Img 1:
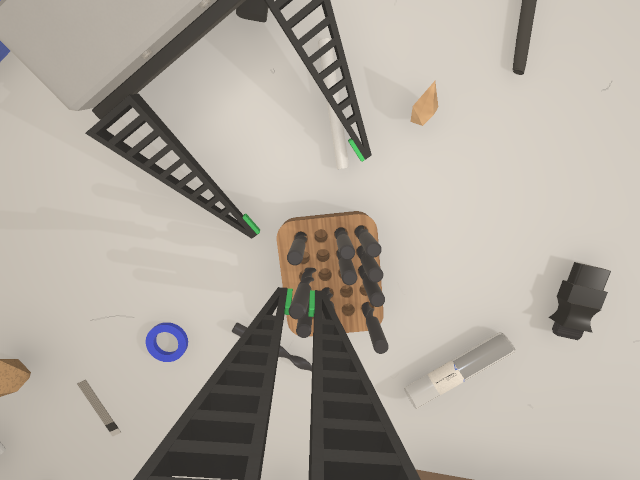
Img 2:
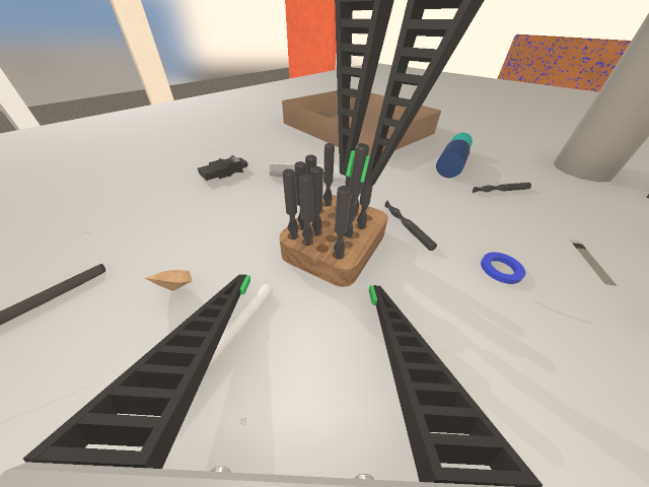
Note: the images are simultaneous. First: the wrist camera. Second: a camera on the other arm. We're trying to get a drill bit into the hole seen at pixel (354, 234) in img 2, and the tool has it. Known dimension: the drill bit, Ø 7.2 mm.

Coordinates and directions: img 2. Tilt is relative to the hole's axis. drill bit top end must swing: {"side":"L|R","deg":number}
{"side":"L","deg":3}
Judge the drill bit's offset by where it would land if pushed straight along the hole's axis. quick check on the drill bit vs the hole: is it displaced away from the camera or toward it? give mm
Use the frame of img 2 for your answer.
toward the camera, 2 mm
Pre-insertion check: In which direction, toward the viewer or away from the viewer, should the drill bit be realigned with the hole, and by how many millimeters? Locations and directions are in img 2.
Away from the viewer, 2 mm
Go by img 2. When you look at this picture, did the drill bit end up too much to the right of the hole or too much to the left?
left
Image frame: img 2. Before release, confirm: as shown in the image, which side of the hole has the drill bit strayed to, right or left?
Left
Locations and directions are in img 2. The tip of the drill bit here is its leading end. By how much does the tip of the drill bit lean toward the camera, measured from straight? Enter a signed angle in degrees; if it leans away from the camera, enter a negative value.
-2°
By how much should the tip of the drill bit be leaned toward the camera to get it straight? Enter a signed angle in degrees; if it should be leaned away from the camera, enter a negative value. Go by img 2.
2°
